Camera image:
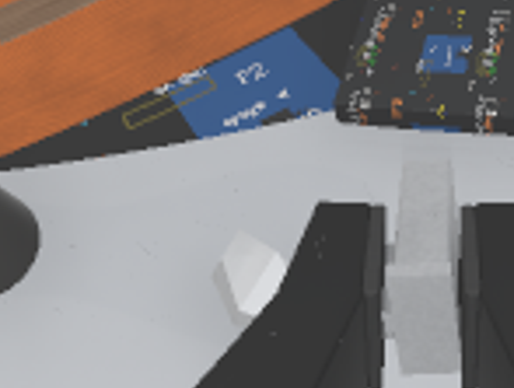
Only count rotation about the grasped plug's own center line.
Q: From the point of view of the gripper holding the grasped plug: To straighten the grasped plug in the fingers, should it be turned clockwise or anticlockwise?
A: Clockwise
